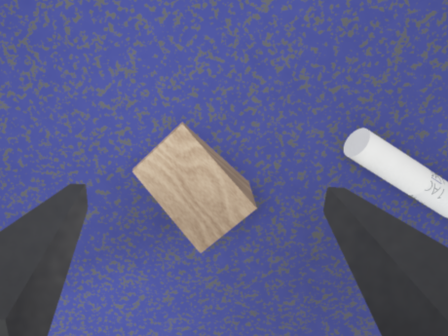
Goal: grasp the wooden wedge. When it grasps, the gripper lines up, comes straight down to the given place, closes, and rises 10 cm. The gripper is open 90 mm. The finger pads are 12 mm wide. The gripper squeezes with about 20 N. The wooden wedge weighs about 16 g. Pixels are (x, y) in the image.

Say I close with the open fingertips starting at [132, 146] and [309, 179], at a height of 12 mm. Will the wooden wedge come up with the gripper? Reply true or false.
false
